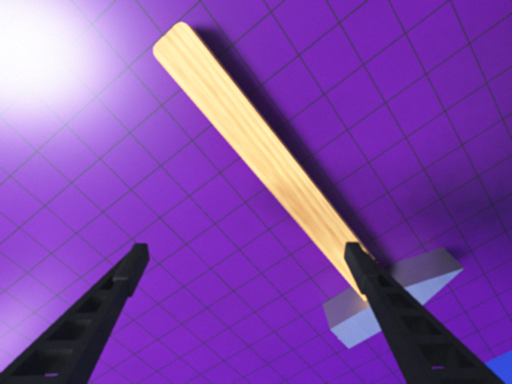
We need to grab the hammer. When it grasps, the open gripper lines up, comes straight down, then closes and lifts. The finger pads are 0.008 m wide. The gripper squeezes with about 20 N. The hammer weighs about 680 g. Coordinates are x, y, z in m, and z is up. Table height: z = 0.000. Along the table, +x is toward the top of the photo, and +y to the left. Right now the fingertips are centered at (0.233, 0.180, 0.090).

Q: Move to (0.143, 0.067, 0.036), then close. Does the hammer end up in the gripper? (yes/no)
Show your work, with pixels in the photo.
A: Open fingertips: (331, 308) and (455, 306)
Their height above the table: 0.036 m
Way in: clear.
Between the pads: nothing. They close 0.007 m short of it.
Answer: no

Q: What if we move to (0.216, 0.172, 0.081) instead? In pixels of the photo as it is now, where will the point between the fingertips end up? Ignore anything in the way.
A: (262, 267)

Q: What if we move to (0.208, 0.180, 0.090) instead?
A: (247, 291)

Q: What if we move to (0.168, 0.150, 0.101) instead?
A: (302, 360)
